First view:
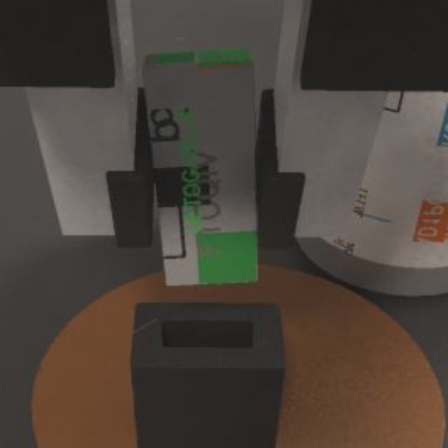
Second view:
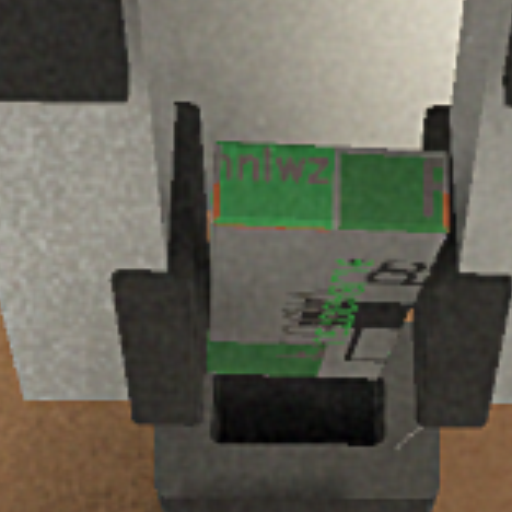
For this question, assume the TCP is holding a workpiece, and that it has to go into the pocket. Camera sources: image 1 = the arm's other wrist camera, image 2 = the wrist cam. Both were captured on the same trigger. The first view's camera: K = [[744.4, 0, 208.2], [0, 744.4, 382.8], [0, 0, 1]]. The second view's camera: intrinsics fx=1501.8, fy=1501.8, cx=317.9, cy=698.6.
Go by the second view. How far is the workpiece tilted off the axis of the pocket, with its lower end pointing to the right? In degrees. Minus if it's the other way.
-4.1
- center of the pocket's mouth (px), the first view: [208, 333]
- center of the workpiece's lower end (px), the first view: [212, 276]
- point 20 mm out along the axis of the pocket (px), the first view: [209, 251]
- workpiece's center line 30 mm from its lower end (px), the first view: [201, 115]
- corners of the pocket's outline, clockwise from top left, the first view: [162, 320], [253, 321], [255, 347], [160, 347]
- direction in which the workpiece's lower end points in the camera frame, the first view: [0.06, 0.75, 0.65]
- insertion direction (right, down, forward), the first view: [-0.02, 0.70, 0.72]
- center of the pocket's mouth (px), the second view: [297, 408]
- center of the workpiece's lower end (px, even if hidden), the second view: [292, 346]
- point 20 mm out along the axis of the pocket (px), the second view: [298, 336]
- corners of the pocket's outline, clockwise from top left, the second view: [210, 371], [385, 373], [385, 445], [209, 444]
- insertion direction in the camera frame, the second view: [-0.02, 0.14, 0.99]
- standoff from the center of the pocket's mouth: 15.1 mm
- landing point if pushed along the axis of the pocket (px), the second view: [292, 399]
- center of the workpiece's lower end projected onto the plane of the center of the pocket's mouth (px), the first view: [210, 337]
